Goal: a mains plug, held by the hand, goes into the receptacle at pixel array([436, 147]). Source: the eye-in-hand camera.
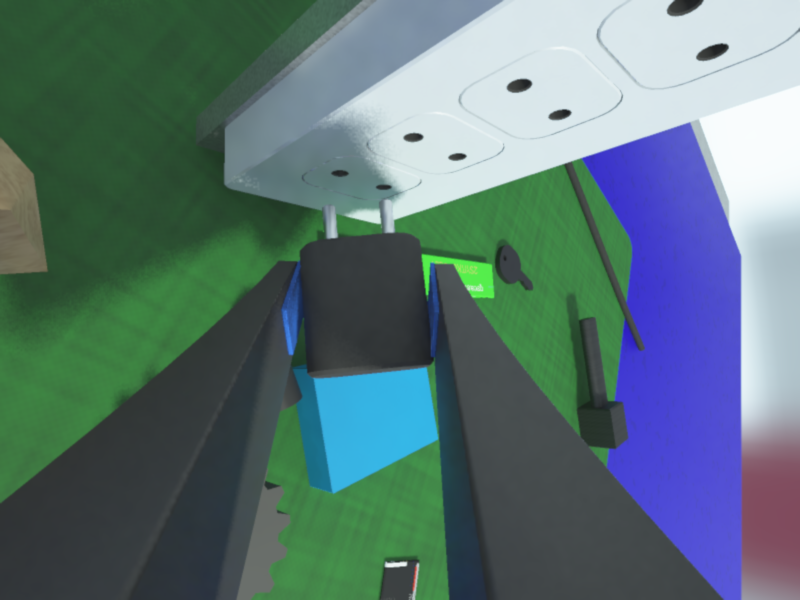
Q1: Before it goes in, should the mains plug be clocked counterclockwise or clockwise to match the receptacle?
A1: clockwise
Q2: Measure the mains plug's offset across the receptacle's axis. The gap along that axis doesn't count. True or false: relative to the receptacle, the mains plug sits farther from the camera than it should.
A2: True
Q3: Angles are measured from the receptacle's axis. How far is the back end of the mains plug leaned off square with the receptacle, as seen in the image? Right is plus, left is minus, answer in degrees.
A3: 4°
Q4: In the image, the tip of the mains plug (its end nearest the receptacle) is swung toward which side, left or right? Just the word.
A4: left
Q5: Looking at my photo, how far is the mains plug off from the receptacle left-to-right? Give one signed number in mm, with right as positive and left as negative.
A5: -25.0 mm
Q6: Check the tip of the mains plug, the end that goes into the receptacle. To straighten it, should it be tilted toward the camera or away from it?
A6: Toward the camera
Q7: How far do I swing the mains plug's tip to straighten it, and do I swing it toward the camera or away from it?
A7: 4°, toward the camera
